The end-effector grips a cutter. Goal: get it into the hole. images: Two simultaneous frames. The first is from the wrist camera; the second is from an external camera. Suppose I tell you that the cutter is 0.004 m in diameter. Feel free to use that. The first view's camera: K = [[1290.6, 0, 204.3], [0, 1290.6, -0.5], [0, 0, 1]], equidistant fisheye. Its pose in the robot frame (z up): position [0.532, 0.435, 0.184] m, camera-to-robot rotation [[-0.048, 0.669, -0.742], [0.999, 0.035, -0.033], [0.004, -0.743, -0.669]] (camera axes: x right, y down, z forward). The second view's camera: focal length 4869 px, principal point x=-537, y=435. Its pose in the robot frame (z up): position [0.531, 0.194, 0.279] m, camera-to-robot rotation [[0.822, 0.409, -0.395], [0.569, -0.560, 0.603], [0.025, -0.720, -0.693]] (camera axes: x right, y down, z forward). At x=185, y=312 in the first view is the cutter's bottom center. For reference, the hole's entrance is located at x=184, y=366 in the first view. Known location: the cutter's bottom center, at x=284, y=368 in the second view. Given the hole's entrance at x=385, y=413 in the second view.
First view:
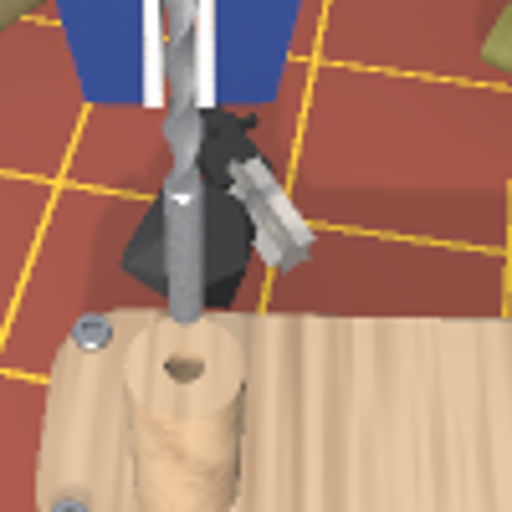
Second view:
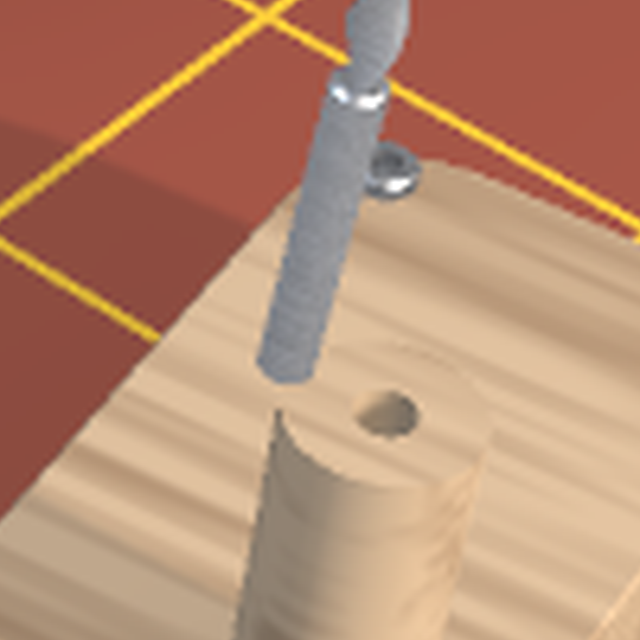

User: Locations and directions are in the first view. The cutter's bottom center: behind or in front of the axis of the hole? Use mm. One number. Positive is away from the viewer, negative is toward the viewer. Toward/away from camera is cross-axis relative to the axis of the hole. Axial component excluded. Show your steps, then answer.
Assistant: The first view: bottom at x=185, y=312, hole at x=184, y=366
The second view: bottom at x=284, y=368, hole at x=385, y=413
Let g be the gap along the axis, d the offset away from the first view's camera, and s the offset to the right in the first view
s ≈ 0.2 mm
In the first view it looks 6.6 mm out along the axis: 0.53 g + 0.85 d = 6.6
In the second view it looks 1.6 mm out along the axis: 0.74 g + 0.17 d + 0.65 s = 1.6
Solving: g = 0.2 mm, d = 7.6 mm
=> 7.6
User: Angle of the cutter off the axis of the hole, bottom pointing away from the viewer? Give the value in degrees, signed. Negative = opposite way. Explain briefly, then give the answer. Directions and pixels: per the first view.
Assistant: If it were straight, the cutter would be seen about 34° from end-on
It's seen about 31° from end-on
Its tail end leans 34 - 31 = 3° toward the viewer, so its bottom points away from the viewer
=> 3
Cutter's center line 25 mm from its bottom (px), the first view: x=183, y=191
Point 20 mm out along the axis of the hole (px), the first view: x=183, y=267
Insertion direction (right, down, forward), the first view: [0.00, 0.74, 0.67]
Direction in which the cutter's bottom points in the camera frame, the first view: [0.00, 0.71, 0.71]
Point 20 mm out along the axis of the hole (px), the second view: x=433, y=191
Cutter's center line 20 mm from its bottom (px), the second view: x=341, y=152
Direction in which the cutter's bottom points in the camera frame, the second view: [-0.07, 0.70, 0.71]
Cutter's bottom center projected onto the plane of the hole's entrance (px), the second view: x=284, y=370
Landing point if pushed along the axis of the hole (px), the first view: x=185, y=313
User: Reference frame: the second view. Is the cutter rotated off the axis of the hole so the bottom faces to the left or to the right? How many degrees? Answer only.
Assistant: 3° left
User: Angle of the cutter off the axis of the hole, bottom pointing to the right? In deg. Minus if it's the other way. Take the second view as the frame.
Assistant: -3
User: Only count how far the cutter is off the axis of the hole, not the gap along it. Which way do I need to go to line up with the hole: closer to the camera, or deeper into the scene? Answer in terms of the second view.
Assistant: Closer to the camera.
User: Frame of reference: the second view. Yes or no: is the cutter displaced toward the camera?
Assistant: No
